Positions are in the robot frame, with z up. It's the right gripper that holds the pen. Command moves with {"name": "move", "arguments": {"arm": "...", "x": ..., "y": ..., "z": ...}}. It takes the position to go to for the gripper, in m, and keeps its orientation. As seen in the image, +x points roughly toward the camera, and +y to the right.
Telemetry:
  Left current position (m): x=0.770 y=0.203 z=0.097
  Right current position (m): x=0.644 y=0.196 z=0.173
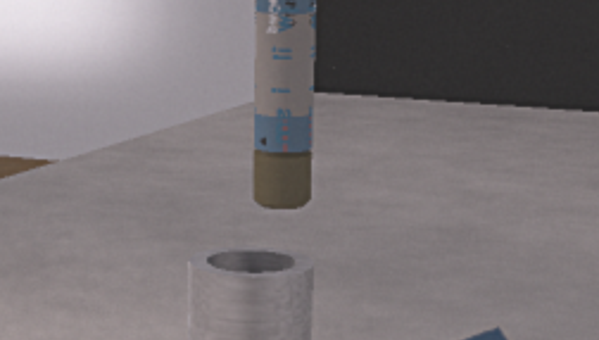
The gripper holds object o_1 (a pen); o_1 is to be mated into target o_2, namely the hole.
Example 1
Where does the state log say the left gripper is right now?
x=0.770 y=0.203 z=0.097

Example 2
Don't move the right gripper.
{"name": "move", "arguments": {"arm": "right", "x": 0.644, "y": 0.196, "z": 0.173}}
